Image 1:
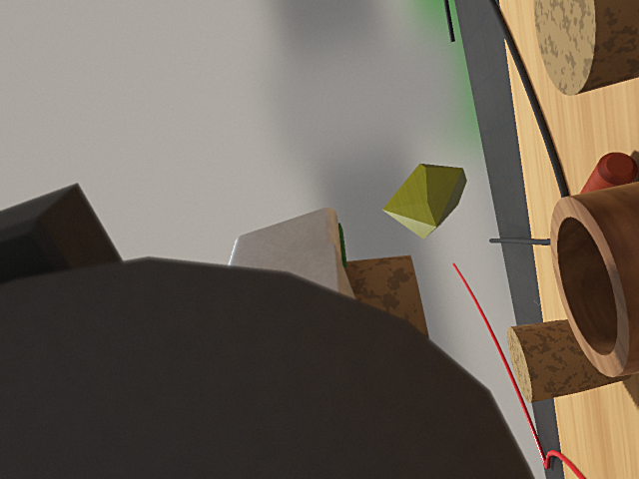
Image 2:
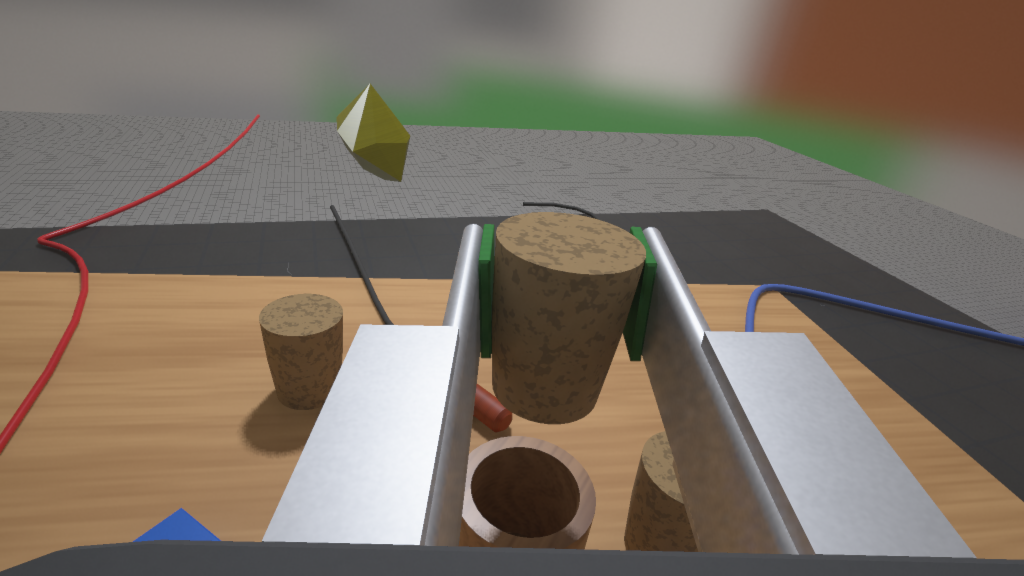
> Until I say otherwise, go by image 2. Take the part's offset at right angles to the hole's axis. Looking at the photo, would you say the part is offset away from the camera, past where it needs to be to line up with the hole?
Yes
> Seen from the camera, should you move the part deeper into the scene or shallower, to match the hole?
Shallower
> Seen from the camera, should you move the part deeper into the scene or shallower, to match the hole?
Shallower
